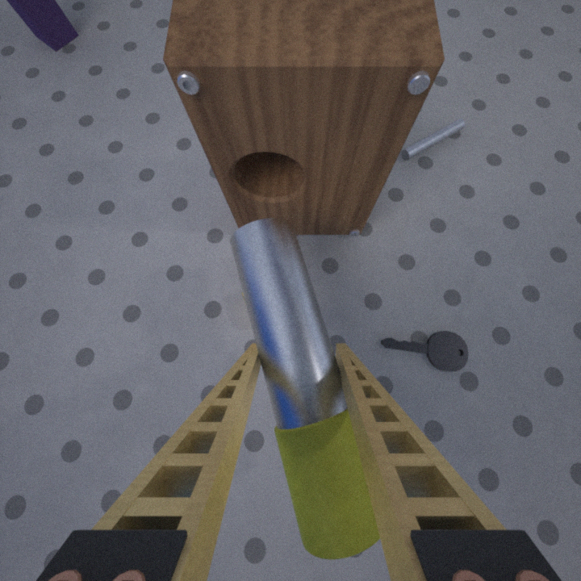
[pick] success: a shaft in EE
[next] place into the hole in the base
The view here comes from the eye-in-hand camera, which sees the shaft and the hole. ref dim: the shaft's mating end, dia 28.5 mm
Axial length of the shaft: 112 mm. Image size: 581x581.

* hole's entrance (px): (269,180)
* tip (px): (262,236)
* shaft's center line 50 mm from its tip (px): (294,347)
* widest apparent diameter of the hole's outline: 71 px
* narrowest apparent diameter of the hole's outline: 45 px
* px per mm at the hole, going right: 2.1
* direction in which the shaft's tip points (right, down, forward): [-0.29, -0.93, 0.25]
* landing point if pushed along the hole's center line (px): (264,178)
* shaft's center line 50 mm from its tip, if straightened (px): (258,352)
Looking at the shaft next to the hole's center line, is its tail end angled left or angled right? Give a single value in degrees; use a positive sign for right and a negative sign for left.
+16.5
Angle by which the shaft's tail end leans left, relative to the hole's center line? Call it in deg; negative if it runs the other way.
-16.5
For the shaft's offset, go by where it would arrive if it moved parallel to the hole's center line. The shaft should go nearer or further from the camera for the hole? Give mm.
Further, 1 mm.
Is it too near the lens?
Yes
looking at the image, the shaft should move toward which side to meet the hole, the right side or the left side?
the right side
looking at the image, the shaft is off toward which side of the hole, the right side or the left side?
the left side
